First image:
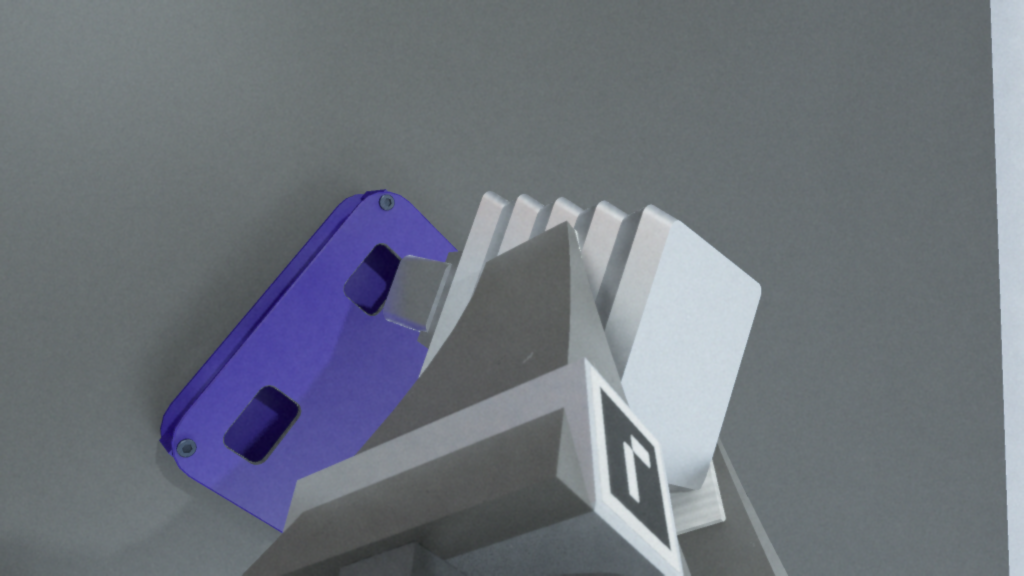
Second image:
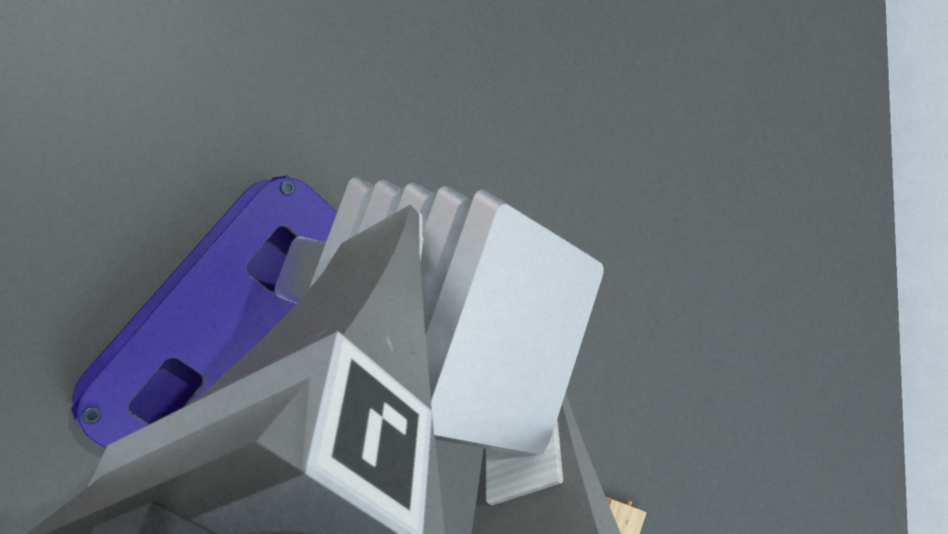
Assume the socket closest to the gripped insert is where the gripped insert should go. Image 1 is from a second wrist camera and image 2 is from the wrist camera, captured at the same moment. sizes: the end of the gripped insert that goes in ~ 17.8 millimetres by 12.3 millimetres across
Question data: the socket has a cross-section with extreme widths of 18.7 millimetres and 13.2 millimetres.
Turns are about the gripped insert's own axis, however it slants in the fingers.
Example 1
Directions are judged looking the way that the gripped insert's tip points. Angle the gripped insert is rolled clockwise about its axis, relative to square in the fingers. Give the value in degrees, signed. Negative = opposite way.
-20
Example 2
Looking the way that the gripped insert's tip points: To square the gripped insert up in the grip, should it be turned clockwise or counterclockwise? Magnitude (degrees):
clockwise, 20°
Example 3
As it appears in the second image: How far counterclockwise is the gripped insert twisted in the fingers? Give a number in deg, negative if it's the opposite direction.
20
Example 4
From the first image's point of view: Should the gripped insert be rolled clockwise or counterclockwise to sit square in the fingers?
clockwise
